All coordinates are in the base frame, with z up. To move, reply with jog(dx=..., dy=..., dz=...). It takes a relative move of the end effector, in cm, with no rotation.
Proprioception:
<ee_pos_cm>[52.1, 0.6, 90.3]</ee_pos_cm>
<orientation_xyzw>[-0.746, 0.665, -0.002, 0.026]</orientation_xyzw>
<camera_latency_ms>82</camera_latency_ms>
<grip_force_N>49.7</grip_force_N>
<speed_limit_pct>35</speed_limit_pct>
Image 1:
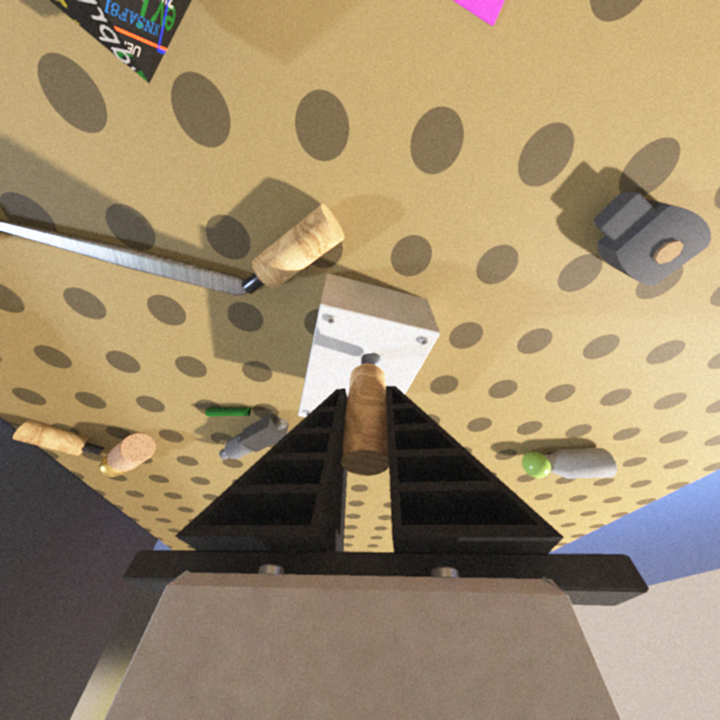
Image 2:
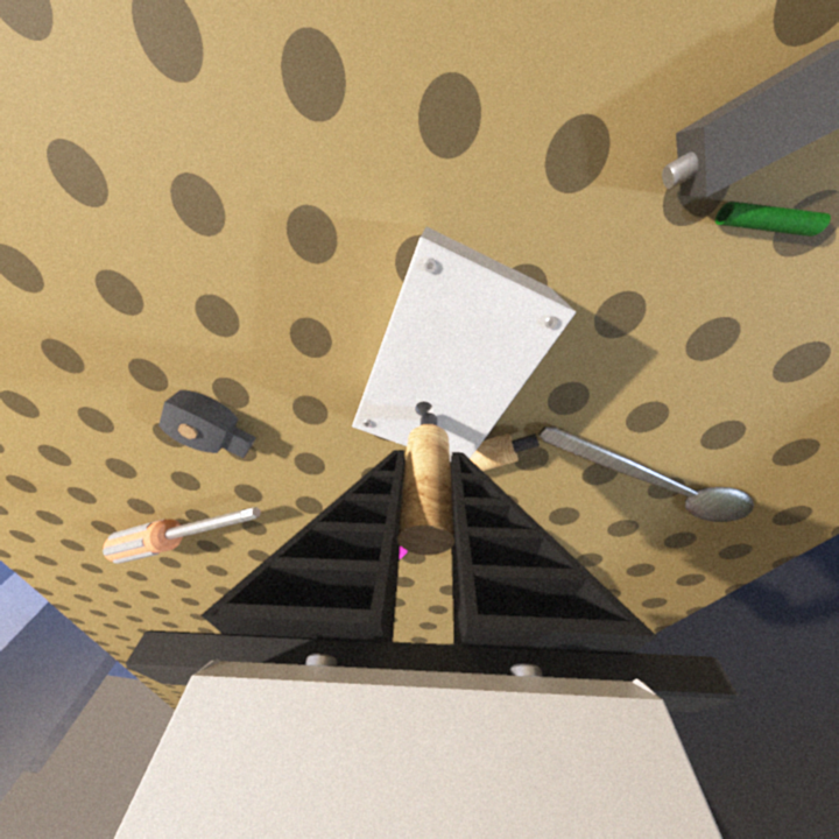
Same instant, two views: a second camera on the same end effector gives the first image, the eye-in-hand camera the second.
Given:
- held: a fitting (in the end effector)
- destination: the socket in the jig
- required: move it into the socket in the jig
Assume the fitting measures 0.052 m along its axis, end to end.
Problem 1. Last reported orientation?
[-0.746, 0.665, -0.002, 0.026]

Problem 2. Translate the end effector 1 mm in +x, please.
jog(dx=0.1, dy=0.0, dz=0.0)
